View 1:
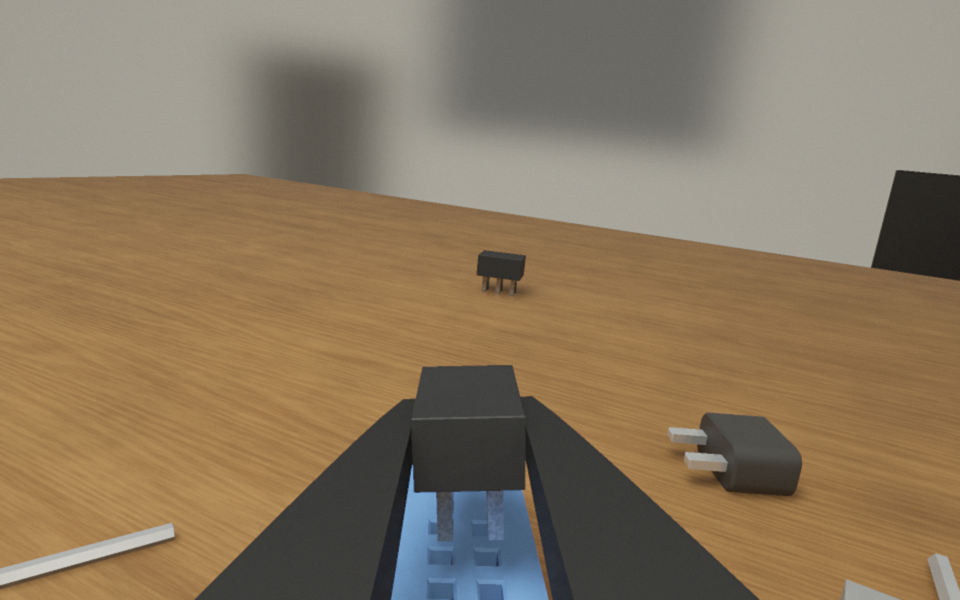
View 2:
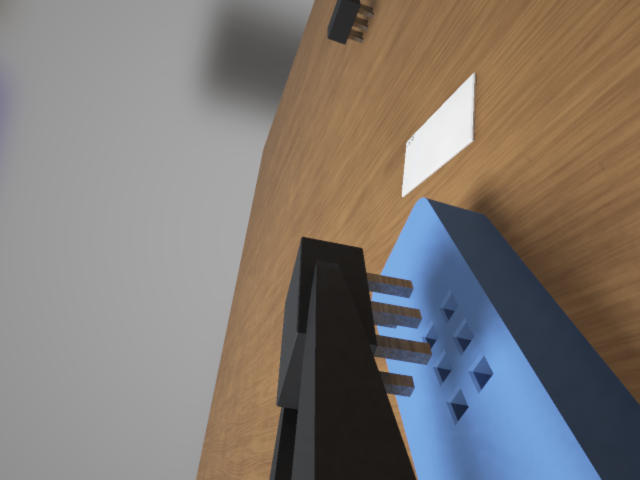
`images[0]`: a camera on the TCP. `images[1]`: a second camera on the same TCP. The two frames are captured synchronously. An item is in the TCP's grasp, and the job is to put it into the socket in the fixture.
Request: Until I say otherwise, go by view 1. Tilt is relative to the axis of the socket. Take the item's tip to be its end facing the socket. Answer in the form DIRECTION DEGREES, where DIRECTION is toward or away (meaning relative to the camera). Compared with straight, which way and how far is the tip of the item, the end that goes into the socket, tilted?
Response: toward 3
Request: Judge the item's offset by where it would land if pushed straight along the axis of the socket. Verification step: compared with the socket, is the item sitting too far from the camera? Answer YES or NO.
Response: YES
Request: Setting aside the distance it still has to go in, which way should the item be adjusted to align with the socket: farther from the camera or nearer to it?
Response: Nearer
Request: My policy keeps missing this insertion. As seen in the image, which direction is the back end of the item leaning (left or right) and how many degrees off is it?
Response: Left, 6 degrees
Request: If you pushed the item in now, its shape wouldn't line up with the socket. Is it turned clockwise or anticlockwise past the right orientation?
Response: It's turned clockwise past it.
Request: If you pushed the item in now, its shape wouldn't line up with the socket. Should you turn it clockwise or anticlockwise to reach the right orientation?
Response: Turn it anticlockwise.
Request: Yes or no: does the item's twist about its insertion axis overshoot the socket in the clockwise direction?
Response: Yes
